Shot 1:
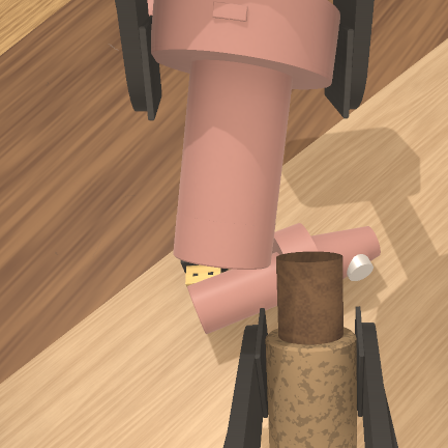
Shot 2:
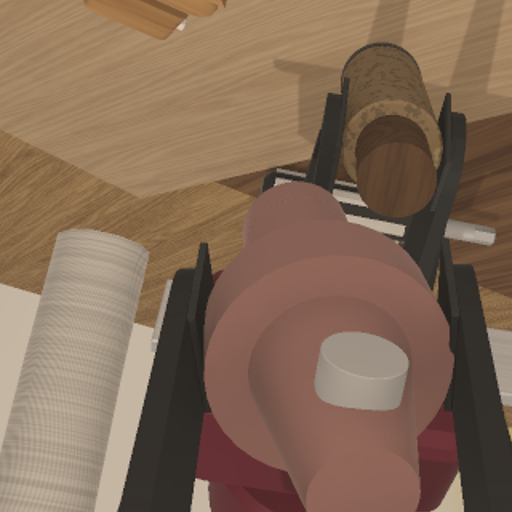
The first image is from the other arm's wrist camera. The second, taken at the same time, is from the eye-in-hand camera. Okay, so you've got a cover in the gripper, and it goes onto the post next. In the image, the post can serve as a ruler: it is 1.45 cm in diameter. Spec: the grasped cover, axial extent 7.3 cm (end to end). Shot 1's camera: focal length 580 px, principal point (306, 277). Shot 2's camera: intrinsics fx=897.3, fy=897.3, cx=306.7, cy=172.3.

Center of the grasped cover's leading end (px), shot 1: (222, 259)
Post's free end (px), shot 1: (309, 256)
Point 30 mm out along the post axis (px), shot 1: (306, 113)
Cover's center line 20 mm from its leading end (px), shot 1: (233, 157)
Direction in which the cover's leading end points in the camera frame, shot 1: [-0.13, 0.98, 0.18]
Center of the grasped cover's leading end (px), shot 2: (294, 230)
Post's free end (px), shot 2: (396, 180)
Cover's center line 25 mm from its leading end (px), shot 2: (311, 292)
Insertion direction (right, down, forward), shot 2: [0.04, -0.34, 0.94]
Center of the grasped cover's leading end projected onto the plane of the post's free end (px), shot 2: (295, 226)
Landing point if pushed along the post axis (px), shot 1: (222, 267)
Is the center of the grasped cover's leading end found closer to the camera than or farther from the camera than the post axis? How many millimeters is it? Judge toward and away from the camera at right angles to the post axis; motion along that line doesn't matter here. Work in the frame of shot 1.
10.1 mm closer
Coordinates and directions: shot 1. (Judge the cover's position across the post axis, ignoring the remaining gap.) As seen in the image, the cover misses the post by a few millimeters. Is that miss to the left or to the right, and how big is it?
To the left, 17.9 mm
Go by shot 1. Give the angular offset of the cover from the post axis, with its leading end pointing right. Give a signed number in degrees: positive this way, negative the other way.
-9
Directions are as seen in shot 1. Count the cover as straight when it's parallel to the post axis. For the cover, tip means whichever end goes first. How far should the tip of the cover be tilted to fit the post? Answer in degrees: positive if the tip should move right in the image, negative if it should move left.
+9°
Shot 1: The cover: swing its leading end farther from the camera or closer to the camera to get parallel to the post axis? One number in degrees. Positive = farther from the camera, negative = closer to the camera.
1
